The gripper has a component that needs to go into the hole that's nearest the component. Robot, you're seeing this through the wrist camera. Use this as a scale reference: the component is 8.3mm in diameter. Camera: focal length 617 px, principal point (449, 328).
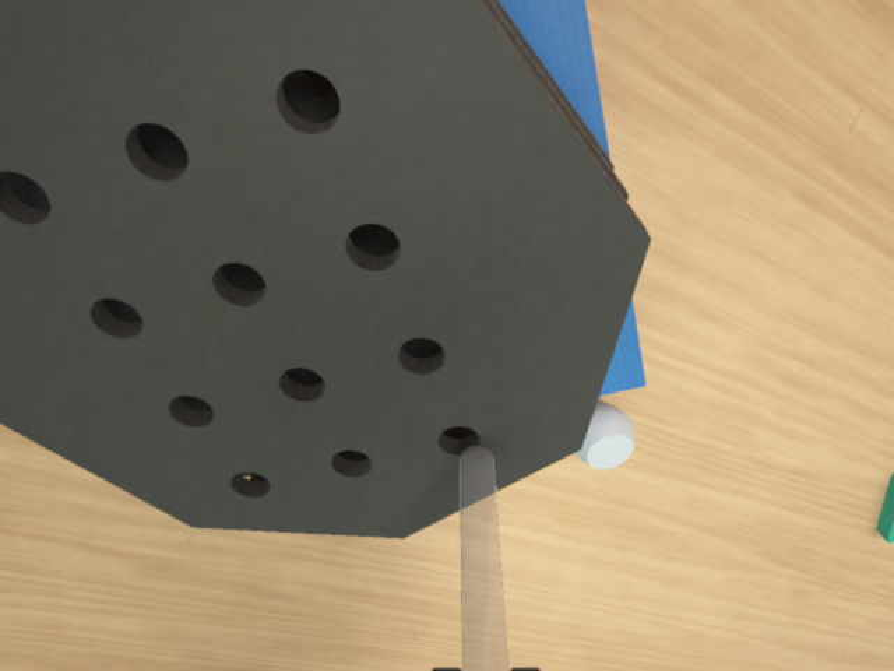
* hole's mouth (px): (459, 441)
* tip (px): (476, 449)
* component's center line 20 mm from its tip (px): (479, 521)
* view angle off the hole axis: 48°
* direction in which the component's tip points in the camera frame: [0.00, -0.61, 0.79]
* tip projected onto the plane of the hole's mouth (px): (476, 449)
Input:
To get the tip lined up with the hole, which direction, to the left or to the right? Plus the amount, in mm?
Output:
4.0 mm left
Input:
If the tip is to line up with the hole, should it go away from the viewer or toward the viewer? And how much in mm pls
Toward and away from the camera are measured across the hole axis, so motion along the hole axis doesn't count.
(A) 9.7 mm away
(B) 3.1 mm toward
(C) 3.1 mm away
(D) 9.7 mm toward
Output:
B
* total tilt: 0°
